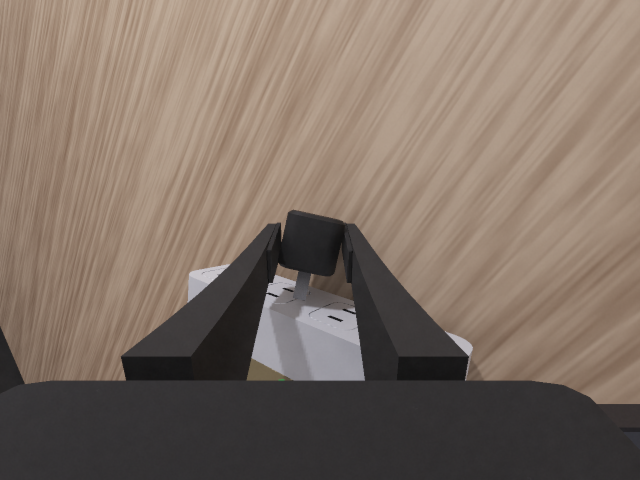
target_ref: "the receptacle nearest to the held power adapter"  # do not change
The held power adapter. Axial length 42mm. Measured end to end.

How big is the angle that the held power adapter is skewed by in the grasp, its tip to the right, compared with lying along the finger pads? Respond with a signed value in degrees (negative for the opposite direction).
-12

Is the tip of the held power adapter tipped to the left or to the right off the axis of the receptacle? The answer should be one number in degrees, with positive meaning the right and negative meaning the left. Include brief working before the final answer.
Tip at (299, 296)
30 mm back along its center line: (311, 238)
If it were straight, that would be at (305, 238)
The difference has a component of 6.5 px to the right
At about 2.01 px/mm, that's 6.5 / 2.01 = 3.2 mm
Its back end leans asin(3.2 / 30) = 6° that way, so its tip points to the left
Answer: -6

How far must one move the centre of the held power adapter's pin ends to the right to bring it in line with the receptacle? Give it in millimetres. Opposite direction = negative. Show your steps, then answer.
Tip at (299, 296), receptacle at (280, 292)
Gap along the axis ≈ 2.0 mm
Pushed straight in, it lands at (299, 299)
Its miss has a component of 19.0 px to the right
Scale that way ≈ 1.93 px/mm
Offset = 19.0 / 1.93 = 9.8 mm
Answer: -9.8

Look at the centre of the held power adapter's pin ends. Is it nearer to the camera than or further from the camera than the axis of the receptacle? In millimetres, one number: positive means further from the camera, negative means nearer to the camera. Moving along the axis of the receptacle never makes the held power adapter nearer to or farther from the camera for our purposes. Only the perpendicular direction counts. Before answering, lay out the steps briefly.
Tip at (299, 296), receptacle at (280, 292)
Gap along the axis ≈ 2.0 mm
Pushed straight in, it lands at (299, 299)
Its miss has a component of 5.8 px nearer to the camera
Scale that way ≈ 0.66 px/mm
Offset = 5.8 / 0.66 = 8.8 mm
Answer: -8.8

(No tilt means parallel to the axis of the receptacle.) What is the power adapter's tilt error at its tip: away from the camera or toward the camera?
The tip is off by 5° toward the camera.

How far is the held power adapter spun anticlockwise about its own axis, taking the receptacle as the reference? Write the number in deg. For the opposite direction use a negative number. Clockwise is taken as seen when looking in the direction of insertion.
35
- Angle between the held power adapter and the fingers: 104°
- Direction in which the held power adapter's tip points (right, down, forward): [-0.21, 0.97, 0.08]
